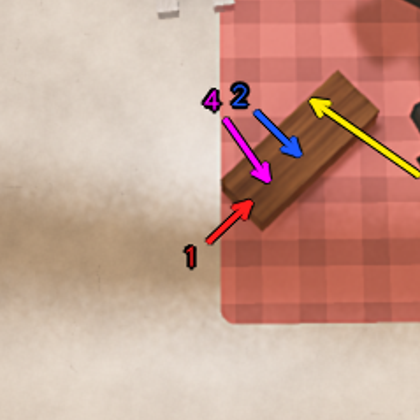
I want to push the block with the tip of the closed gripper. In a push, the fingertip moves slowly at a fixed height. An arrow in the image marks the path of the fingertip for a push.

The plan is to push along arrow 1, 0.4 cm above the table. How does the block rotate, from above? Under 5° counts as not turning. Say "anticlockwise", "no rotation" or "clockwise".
no rotation
